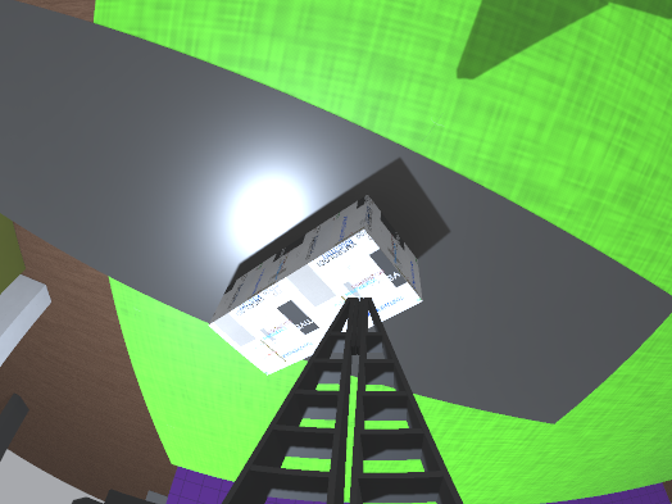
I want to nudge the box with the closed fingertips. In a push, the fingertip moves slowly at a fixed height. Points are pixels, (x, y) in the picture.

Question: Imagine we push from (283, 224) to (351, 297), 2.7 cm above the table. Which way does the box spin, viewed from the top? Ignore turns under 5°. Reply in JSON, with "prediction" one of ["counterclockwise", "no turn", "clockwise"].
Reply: {"prediction": "clockwise"}
